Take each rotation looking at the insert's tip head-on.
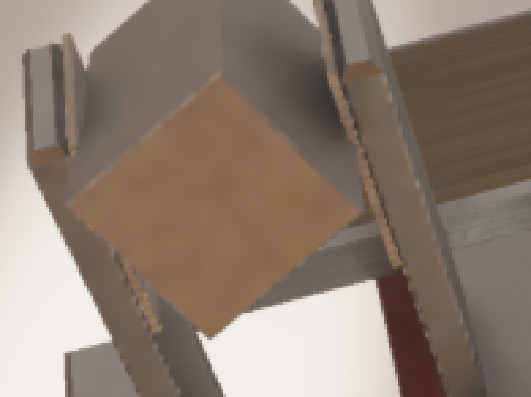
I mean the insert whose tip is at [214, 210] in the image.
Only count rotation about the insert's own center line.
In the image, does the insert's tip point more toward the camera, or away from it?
Toward
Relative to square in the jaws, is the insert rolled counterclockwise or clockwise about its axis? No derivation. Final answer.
Counterclockwise
